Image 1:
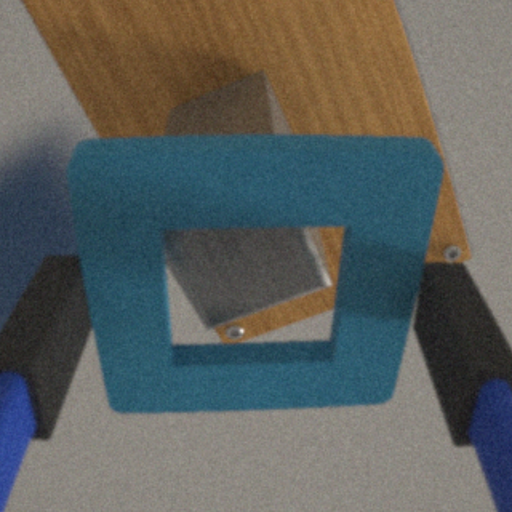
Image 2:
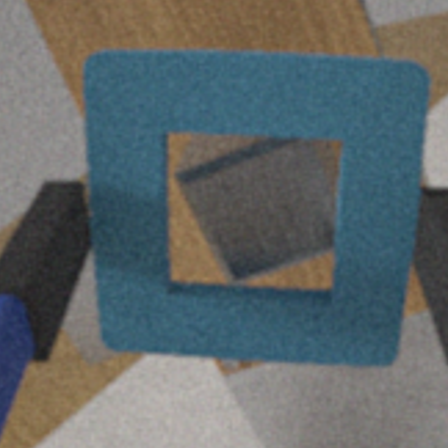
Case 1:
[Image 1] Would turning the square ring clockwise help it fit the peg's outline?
No.
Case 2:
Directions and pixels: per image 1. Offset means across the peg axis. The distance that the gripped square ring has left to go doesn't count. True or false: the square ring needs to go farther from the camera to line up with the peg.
False
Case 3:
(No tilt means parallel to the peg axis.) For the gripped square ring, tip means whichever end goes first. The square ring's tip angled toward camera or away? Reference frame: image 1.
toward
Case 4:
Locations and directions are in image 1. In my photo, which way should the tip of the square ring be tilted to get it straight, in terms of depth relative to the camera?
Away from the camera
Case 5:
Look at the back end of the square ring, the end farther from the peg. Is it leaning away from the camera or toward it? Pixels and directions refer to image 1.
Away
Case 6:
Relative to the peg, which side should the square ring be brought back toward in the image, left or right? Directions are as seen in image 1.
Left
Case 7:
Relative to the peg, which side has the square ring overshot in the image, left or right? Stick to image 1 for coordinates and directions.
Right
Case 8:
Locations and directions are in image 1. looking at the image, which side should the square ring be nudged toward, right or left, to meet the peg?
left
